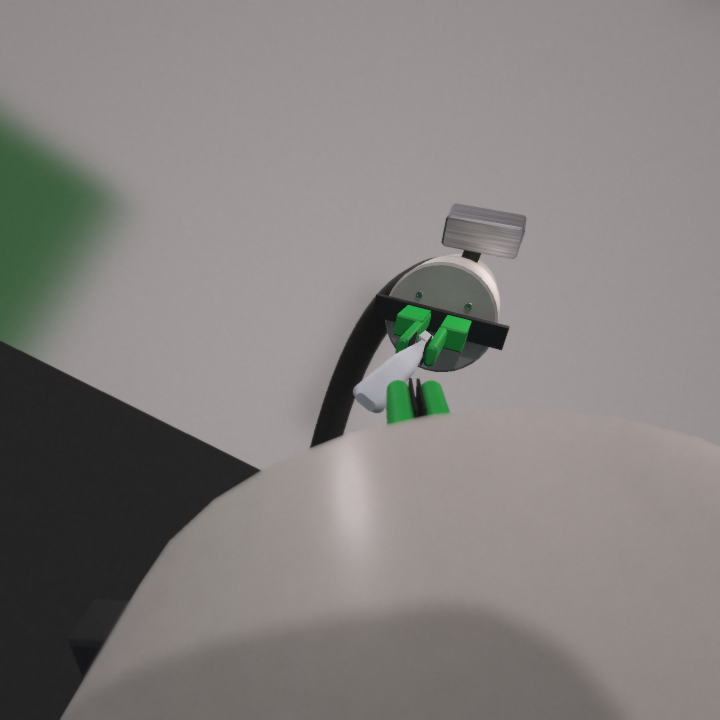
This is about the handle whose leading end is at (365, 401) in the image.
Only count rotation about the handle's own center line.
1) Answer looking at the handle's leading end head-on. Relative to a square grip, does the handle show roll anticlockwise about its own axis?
no

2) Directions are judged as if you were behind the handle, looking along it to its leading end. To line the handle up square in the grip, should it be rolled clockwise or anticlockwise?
clockwise
